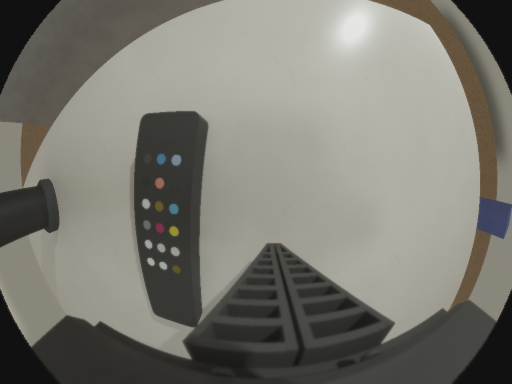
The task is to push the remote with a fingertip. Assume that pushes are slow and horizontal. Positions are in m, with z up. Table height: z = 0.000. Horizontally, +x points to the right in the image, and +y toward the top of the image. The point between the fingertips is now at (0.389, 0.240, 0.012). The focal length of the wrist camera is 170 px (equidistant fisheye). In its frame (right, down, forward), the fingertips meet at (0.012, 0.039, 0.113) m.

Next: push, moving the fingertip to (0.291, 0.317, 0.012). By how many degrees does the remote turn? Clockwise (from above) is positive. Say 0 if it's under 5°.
-27

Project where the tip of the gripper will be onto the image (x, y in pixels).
(142, 142)

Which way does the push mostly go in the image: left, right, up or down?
left

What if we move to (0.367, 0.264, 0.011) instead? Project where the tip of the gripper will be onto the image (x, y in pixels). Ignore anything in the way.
(240, 214)
